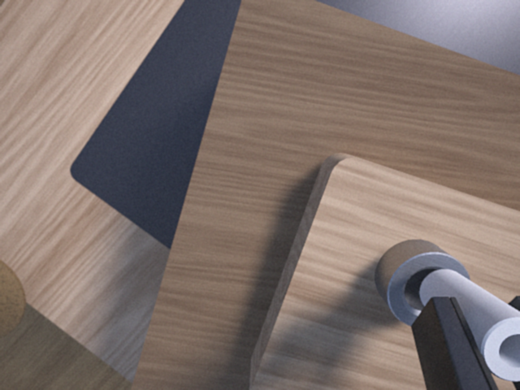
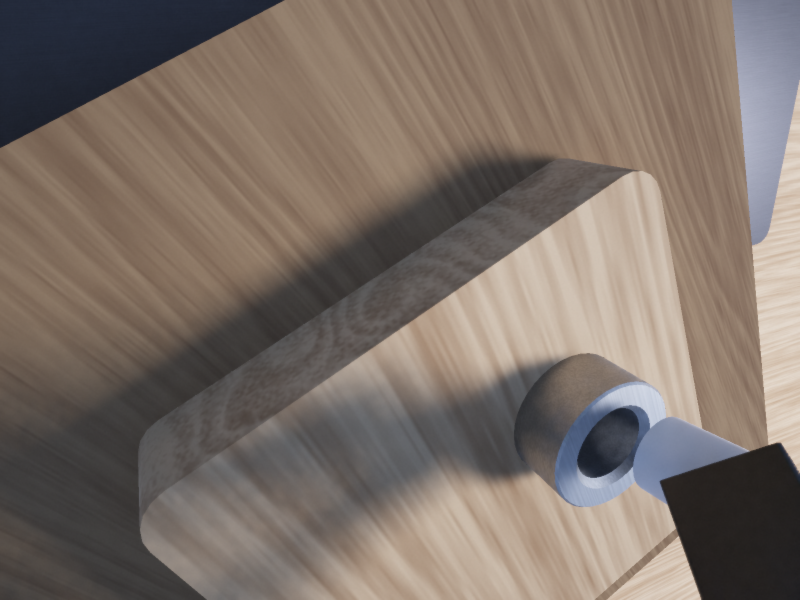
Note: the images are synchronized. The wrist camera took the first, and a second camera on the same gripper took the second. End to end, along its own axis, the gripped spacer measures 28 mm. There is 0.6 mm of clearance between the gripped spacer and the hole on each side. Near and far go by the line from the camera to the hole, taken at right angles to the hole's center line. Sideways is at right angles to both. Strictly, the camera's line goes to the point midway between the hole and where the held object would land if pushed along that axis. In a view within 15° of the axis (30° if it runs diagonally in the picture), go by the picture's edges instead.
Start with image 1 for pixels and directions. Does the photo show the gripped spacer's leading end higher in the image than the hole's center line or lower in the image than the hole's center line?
higher
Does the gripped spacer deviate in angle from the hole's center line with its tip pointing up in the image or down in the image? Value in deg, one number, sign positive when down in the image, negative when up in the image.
2
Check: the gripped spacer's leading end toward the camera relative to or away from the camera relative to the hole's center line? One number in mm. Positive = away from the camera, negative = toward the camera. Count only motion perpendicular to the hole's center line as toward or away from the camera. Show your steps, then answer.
Image 1: tip at (443, 292), hole at (429, 292)
Image 2: tip at (661, 453), hole at (614, 447)
Let g be the gap along the axis, d the offset away from image 1's camera, and s the offset downward in image 1
s ≈ -2.8 mm
In image 1 it looks 2.2 mm out along the axis: 0.61 g + 0.79 d + 0.02 s = 2.2
In image 2 it looks 6.1 mm out along the axis: 0.85 g + 0.36 d - 0.38 s = 6.1
Solving: g = 7.0 mm, d = -2.6 mm
=> -2.6
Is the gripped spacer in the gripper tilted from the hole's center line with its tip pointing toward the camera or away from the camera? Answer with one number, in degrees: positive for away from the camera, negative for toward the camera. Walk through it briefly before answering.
Tip at (443, 292)
20 mm back along its center line: (490, 329)
If it were straight, that would be at (493, 337)
The difference has a component of 8.7 px toward the camera
At about 4.06 px/mm, that's 8.7 / 4.06 = 2.1 mm
Its back end leans asin(2.1 / 20) = 6° that way, so its tip points away from the camera
=> 6
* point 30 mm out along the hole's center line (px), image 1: (501, 363)
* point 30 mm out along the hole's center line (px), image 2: (792, 581)
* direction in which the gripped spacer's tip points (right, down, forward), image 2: [-0.45, -0.23, 0.86]
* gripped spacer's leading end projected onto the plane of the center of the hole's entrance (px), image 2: (628, 430)
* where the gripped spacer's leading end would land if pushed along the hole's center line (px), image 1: (431, 280)
